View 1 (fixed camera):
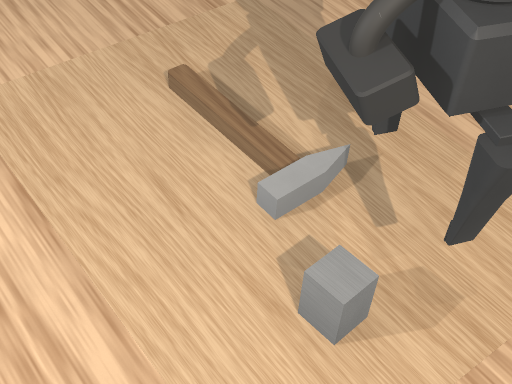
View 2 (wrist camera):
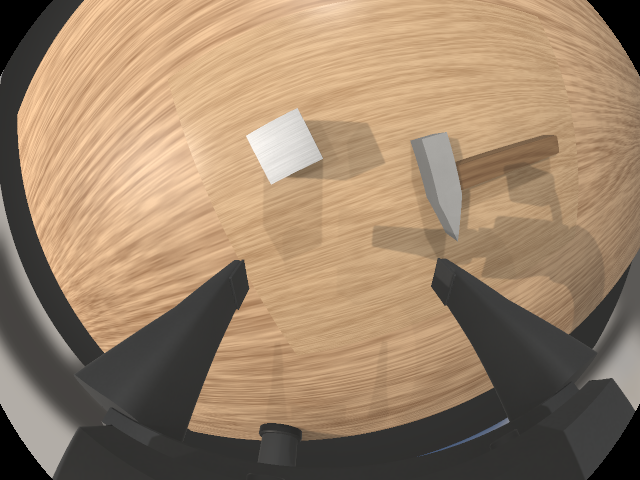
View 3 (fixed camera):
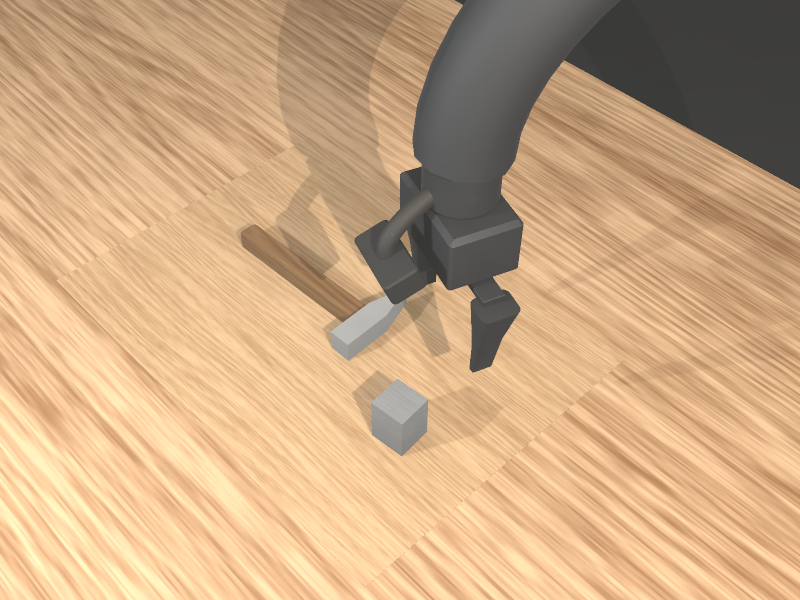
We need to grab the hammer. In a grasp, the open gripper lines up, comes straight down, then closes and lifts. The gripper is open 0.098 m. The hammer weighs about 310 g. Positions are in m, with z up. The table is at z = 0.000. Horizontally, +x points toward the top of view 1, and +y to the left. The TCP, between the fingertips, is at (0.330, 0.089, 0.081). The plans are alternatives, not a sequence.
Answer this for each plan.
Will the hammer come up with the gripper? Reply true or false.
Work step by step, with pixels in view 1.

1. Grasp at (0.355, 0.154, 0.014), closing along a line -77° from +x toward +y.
Open fingertips: (241, 228) and (368, 210)
Their height above the table: 0.014 m
Way in: clear.
Between the pads: nothing. They close 0.006 m to the side of it.
Answer: false

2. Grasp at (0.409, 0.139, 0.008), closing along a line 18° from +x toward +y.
Open fingertips: (299, 135) and (344, 218)
Their height above the table: 0.008 m
Way in: clear.
The fingers overlap it by 0.015 m from their tips.
Width at the pads: 0.024 m
Once gripped, the pads press on it about 10° from head-on.
Weight: about 310 g
Center of mass: (292, 174), 0.024 m horizontally from the middle of where it's gripped
The pads can hold that.
Answer: true

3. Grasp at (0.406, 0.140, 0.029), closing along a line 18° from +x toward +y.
Open fingertips: (300, 118) and (347, 201)
Their height above the table: 0.029 m
Way in: clear.
Between the pads: nothing. They close 0.006 m short of it.
Answer: false
